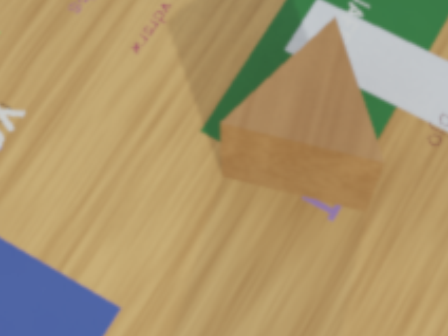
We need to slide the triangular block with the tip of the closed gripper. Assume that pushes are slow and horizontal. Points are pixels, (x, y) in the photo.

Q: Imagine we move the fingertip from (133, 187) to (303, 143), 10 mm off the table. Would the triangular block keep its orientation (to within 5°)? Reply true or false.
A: true
